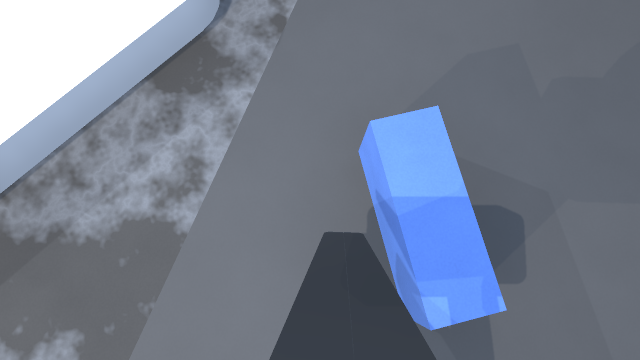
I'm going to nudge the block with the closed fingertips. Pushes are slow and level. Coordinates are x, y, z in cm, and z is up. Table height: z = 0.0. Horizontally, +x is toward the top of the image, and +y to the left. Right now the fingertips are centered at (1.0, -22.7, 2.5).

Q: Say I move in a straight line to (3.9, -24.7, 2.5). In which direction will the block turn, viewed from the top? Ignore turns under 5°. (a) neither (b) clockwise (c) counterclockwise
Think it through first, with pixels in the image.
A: The push goes from (342, 236) to (396, 159).
In the image, it goes mostly up.
The center of mass is at (420, 217). Projected to the push's height, it's at (425, 214).
The push's line passes left of the center of mass.
Pushing up, left of the center of mass, turns it clockwise.
Answer: b

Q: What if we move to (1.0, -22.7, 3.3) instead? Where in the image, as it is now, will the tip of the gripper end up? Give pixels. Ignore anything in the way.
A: (344, 234)
